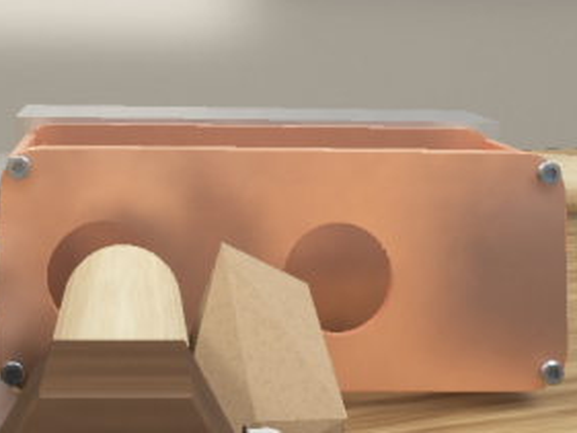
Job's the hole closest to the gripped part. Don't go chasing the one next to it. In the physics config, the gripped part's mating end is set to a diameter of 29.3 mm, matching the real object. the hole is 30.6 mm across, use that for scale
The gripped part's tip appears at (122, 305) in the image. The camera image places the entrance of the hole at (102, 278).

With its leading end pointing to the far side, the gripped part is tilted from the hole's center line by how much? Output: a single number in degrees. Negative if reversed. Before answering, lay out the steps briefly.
If it were straight, the gripped part would be seen about 19° from end-on
It's seen about 18° from end-on
Its back end leans 19 - 18 = 1° to the near side, so its leading end points to the far side
So: 1
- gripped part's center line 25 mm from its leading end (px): (120, 344)
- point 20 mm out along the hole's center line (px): (100, 303)
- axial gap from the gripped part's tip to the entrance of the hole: 20.5 mm
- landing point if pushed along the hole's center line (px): (122, 279)
